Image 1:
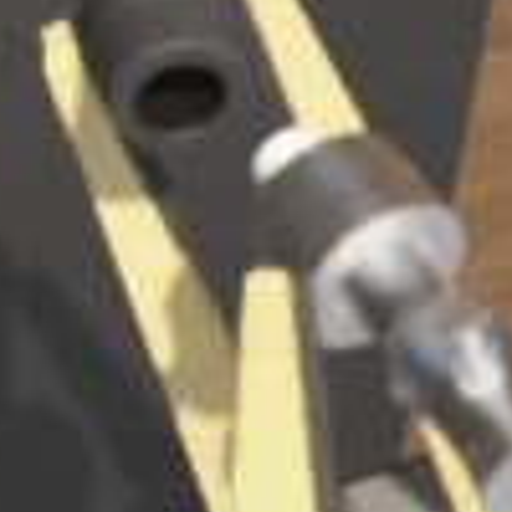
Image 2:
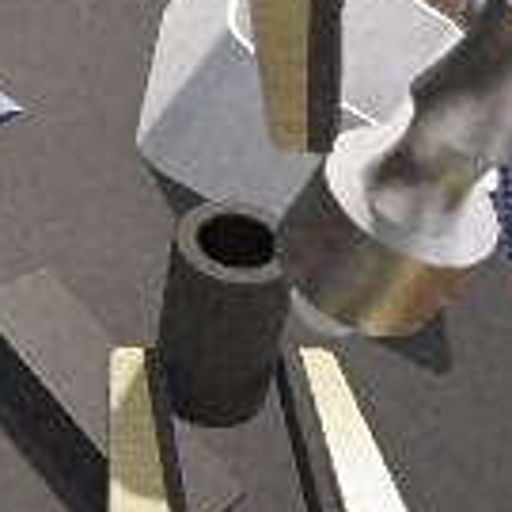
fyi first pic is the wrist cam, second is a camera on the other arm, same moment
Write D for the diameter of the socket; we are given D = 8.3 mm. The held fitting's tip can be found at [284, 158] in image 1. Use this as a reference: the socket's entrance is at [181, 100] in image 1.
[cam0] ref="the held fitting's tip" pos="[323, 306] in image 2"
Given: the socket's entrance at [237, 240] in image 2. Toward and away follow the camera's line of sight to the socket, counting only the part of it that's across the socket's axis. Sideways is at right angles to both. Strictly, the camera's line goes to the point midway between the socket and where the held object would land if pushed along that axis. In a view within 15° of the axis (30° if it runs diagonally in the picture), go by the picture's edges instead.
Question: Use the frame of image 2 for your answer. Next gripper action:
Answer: Tilt the held fitting's back end 16 degrees left, pivoting on its leading end. Move the held fitting 9.8 mm left and 7.9 mm to the far side. Then guide it straight in.

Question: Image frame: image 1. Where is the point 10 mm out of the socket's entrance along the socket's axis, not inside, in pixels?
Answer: [204, 175]

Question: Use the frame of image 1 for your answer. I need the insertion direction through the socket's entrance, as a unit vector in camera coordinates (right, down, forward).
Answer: [-0.13, -0.66, 0.74]

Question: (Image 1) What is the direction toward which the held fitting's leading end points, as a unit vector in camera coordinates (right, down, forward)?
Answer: [-0.40, -0.60, 0.69]

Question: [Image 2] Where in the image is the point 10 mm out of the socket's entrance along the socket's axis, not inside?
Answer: [251, 168]

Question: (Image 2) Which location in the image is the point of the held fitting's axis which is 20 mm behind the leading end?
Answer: [429, 171]

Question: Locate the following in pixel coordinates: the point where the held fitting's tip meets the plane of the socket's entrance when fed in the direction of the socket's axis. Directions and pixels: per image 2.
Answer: [321, 314]

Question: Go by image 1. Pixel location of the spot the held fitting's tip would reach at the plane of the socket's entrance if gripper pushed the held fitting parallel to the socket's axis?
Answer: [282, 150]
